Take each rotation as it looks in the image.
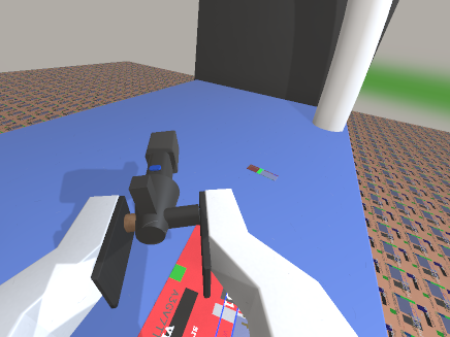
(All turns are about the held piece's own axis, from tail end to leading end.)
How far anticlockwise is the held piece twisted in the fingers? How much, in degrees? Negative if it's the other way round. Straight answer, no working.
+5
